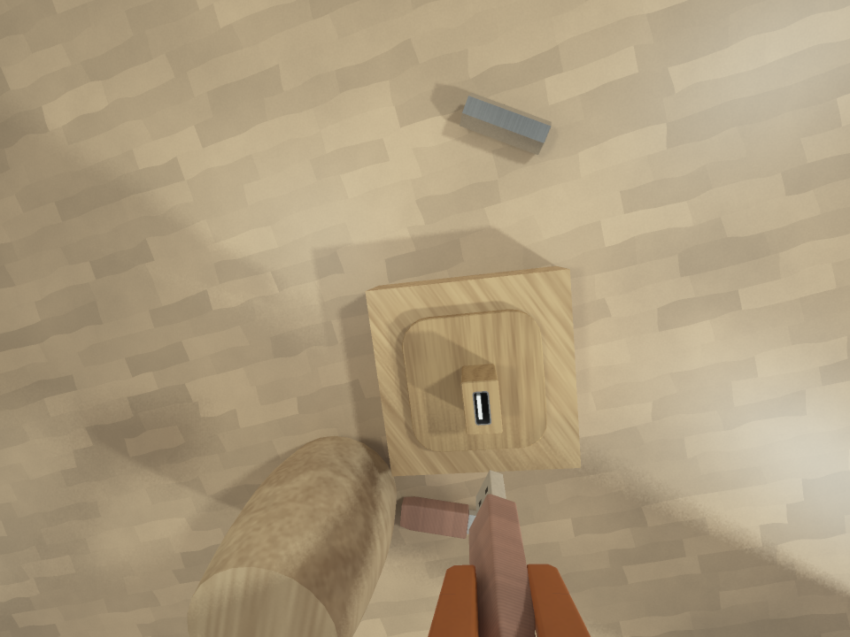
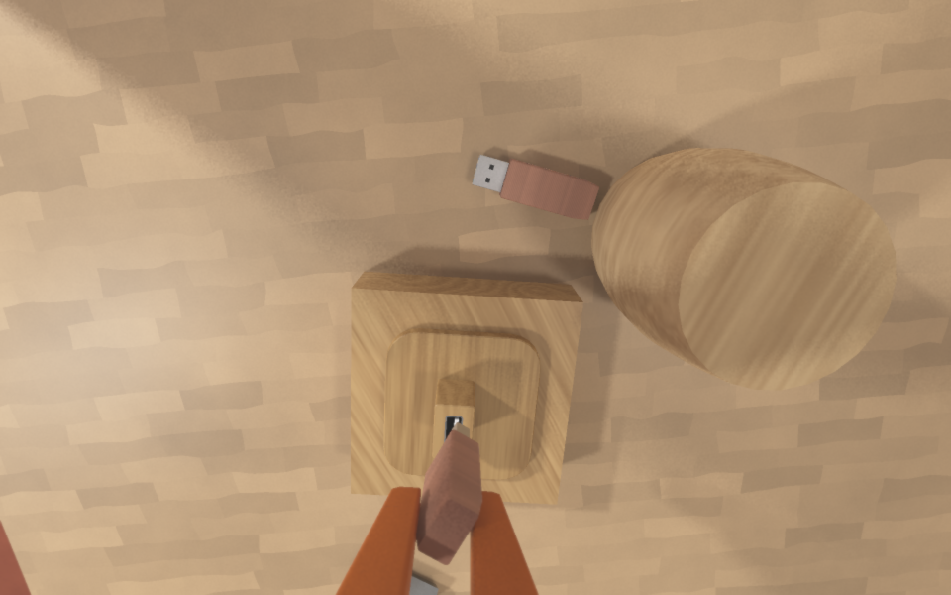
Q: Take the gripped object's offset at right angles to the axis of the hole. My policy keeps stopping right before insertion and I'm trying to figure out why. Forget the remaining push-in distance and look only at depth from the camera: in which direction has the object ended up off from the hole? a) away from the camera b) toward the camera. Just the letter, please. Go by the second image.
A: b

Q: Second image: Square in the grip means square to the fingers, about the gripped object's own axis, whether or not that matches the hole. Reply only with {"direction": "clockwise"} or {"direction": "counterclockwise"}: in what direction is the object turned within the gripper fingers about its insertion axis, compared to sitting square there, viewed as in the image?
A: {"direction": "clockwise"}

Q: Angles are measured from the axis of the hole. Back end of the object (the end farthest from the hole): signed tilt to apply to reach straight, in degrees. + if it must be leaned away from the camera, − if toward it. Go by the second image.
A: 9°

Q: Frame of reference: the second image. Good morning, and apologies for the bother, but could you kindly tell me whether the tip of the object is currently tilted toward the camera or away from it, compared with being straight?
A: Away

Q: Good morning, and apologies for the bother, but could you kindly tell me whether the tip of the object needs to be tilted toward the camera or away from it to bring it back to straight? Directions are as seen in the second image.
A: Toward

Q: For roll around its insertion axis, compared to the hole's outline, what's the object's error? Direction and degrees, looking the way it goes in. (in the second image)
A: Clockwise 27°
